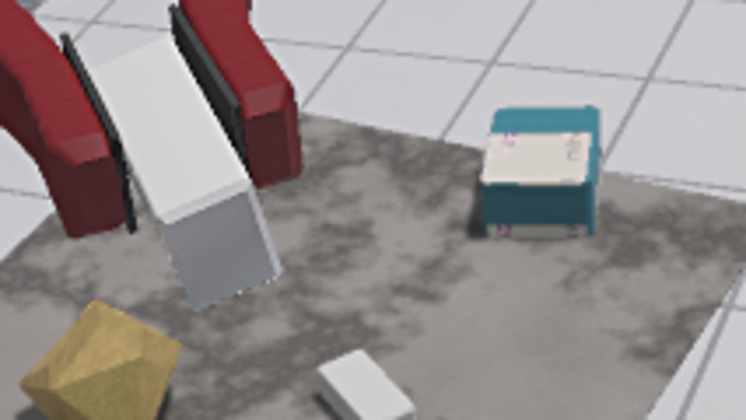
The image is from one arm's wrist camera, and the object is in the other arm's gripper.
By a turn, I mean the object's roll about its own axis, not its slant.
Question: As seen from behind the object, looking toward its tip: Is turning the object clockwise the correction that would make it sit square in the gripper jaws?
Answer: No

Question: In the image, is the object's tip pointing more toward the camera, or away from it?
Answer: Toward

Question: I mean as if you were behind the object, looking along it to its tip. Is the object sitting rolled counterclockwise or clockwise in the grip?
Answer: Clockwise

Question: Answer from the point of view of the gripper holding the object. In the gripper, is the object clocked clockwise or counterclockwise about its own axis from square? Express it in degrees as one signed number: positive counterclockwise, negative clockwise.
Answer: -10
